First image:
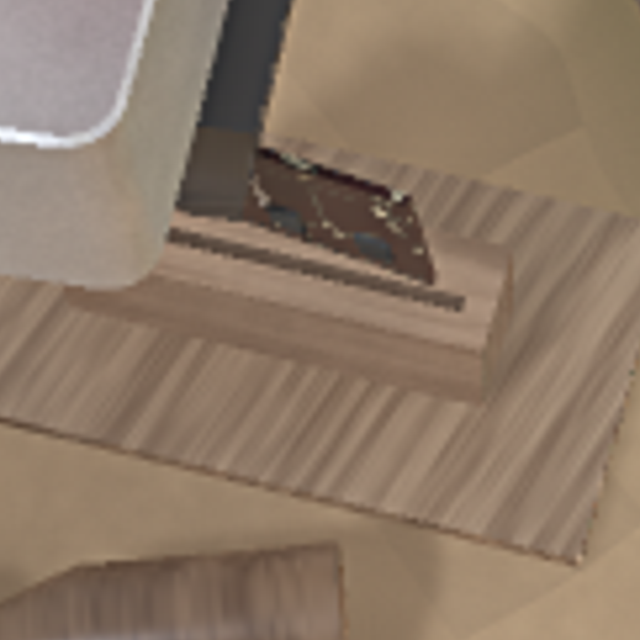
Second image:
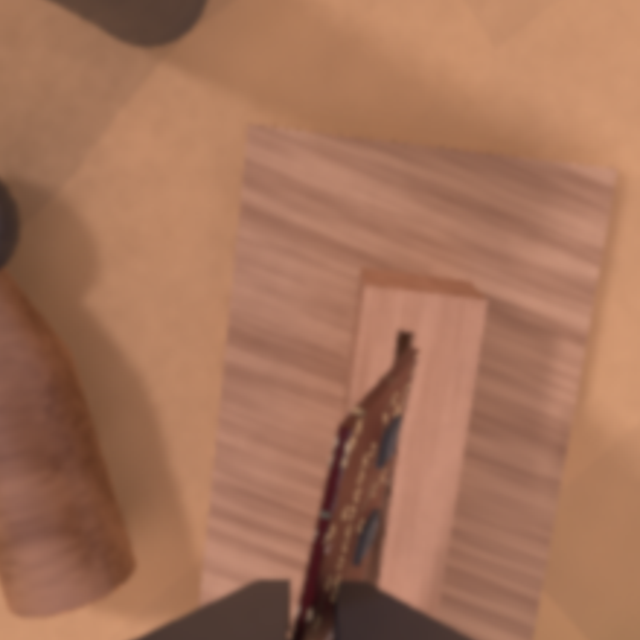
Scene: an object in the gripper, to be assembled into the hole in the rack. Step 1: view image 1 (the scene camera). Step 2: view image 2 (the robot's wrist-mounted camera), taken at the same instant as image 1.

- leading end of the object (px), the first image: (255, 221)
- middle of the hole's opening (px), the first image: (281, 261)
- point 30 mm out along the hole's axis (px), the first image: (265, 161)
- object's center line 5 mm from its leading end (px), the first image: (250, 211)
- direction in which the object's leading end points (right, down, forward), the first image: [0.07, 0.17, 0.98]
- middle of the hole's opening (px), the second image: (381, 510)
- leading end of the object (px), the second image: (369, 535)
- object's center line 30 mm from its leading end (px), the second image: (318, 624)
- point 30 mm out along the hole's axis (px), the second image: (392, 590)
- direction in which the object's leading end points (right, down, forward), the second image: [0.26, -0.19, 0.95]
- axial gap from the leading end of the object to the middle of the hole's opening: 16 mm
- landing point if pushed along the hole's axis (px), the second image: (365, 497)
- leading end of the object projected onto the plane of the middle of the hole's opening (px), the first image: (265, 273)

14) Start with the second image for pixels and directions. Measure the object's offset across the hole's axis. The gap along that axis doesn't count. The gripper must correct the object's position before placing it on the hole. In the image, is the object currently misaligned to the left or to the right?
To the left

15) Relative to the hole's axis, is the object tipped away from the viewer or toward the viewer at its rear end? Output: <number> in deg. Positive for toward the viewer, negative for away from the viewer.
3

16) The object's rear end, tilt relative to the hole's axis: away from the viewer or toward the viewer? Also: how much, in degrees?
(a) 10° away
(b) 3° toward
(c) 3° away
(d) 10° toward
b

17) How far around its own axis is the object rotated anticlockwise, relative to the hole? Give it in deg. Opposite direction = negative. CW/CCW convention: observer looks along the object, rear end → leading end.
-5

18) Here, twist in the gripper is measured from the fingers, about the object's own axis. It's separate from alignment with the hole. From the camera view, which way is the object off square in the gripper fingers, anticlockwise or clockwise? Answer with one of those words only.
clockwise

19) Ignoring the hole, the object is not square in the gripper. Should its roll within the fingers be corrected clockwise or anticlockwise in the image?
Anticlockwise

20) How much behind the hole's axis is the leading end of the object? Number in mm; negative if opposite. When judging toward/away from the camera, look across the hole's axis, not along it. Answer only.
-3

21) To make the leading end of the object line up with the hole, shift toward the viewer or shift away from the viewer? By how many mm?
away, 3 mm

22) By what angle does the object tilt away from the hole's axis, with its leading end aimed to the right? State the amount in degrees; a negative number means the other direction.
14

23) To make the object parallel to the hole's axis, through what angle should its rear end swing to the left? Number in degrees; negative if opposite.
-14

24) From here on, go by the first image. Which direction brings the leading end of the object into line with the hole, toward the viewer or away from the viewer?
away

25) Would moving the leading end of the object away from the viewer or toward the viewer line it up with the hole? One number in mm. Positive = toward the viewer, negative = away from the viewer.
-2
